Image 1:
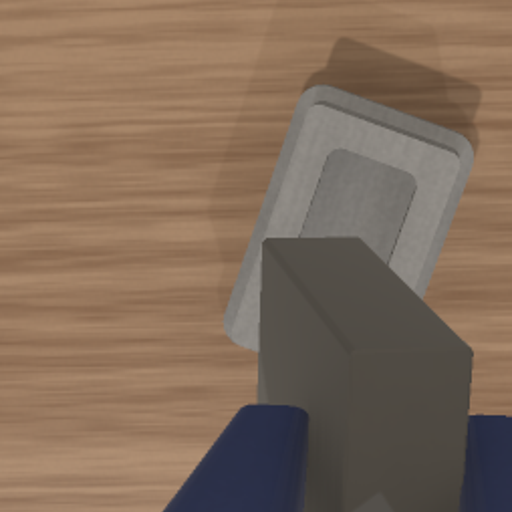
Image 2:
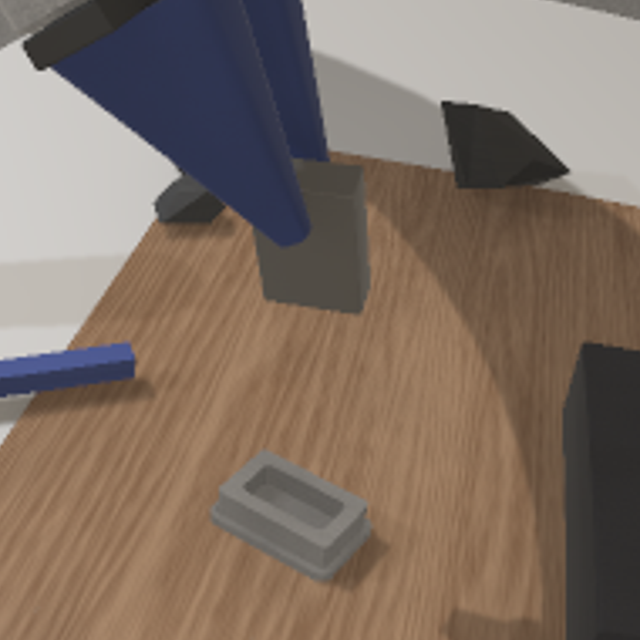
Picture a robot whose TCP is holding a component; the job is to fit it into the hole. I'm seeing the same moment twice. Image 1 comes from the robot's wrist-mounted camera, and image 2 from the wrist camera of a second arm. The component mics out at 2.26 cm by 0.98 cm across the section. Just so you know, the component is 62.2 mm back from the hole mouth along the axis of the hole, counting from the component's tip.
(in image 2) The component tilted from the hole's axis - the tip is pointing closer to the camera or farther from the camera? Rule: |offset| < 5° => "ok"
farther
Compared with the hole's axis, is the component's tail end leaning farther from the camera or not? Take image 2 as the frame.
no
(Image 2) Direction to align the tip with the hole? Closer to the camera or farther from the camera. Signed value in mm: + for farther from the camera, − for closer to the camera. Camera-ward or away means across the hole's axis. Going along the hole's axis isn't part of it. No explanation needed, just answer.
-0.5
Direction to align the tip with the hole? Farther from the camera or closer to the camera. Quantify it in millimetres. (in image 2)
closer, 0.5 mm
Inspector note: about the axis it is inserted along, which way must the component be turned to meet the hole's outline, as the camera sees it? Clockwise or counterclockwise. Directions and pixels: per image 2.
clockwise
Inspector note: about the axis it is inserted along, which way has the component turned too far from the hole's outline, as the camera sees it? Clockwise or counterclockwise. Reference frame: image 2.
counterclockwise
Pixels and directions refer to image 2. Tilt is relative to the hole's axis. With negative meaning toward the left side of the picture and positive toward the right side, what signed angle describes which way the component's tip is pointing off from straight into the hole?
+8°
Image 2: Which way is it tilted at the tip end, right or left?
right
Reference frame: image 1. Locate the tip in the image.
(307, 350)
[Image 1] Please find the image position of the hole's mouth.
(344, 250)
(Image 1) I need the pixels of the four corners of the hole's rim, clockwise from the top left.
(331, 144), (420, 176), (356, 353), (269, 321)
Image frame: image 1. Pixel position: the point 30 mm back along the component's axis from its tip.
(387, 463)
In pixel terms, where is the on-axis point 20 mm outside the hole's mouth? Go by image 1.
(336, 275)
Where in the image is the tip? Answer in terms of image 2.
(317, 292)
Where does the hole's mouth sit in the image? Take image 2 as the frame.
(293, 496)
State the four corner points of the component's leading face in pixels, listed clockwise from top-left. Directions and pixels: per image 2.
(275, 270), (371, 284), (361, 316), (263, 301)
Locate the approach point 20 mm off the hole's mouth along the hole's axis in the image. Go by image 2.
(301, 437)
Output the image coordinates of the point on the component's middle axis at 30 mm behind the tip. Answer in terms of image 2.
(306, 193)
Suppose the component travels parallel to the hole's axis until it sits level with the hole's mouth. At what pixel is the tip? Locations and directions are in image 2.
(293, 495)
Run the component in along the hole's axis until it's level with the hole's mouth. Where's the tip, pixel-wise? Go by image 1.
(340, 251)
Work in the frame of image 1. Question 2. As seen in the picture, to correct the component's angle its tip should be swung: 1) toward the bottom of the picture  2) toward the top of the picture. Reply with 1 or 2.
1
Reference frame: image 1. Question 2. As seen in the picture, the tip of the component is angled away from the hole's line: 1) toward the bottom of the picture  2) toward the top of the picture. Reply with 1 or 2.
2
